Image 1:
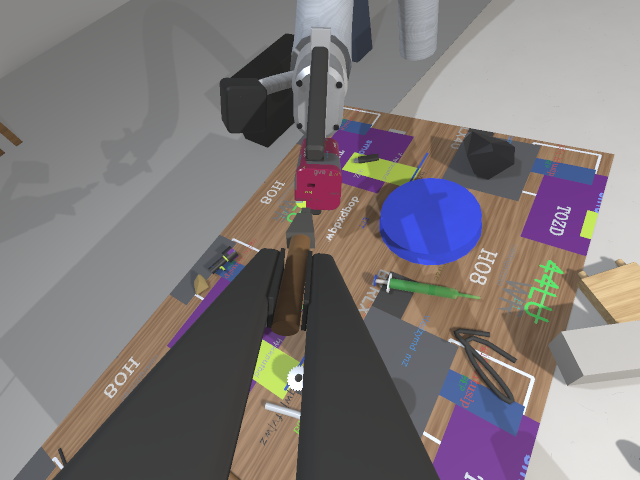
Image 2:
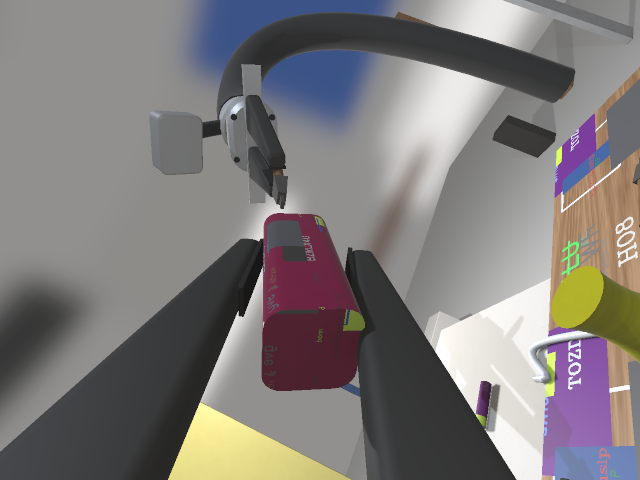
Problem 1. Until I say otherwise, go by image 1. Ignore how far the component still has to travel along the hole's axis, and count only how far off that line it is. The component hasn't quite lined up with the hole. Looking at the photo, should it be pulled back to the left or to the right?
It should be pulled back to the right.

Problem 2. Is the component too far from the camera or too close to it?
Too close to the camera, by 0.6 mm.

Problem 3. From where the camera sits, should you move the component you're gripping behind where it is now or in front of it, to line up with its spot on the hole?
Behind

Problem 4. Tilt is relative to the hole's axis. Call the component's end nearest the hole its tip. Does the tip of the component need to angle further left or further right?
Further left

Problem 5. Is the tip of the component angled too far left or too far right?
Too far right
